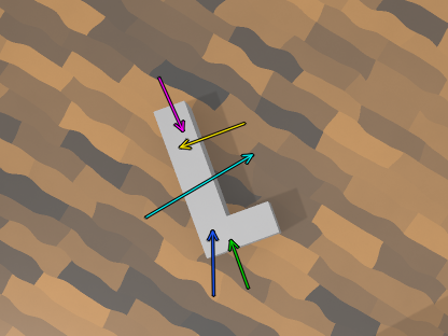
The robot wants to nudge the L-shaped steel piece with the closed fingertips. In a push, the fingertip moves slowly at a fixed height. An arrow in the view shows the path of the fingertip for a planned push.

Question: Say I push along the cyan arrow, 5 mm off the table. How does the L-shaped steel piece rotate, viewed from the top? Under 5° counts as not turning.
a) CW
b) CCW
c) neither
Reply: a
